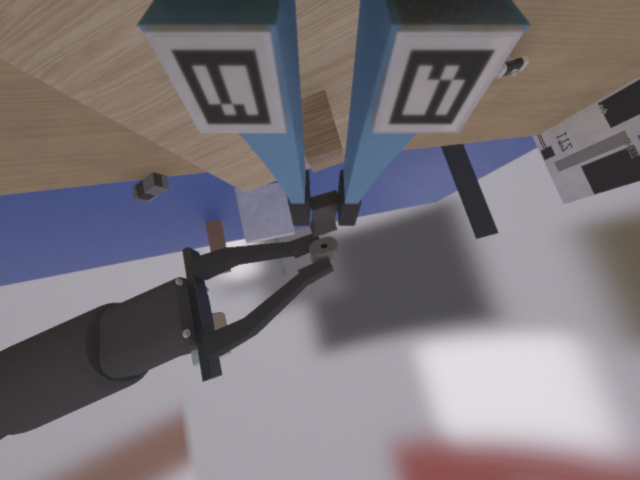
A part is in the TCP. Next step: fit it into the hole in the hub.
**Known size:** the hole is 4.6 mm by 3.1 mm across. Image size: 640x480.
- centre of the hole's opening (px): (324, 246)
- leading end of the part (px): (323, 232)
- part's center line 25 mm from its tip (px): (324, 206)
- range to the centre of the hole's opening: 14.8 cm
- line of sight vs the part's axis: 27 degrees
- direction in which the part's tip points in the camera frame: [0.00, 0.43, 0.90]
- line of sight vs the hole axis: 24 degrees
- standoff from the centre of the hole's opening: 24 mm
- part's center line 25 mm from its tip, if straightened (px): (323, 206)
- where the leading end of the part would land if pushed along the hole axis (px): (322, 249)

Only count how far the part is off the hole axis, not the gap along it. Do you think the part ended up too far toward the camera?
Yes

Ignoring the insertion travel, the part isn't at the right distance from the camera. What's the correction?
Move it farther from the camera.

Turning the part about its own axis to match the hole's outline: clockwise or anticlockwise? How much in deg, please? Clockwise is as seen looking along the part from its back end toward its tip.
Can't tell exactly from this view: somewhere between 19 degrees clockwise and 19 degrees anticlockwise. A closer look or another angle would help.

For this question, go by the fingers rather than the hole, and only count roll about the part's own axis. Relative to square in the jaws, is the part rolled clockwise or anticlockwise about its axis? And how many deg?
Hard to tell from this view: probably between 8 degrees clockwise and 30 degrees anticlockwise. A closer look or another angle would help.

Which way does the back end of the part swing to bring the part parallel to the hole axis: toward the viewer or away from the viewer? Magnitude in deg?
0 degrees
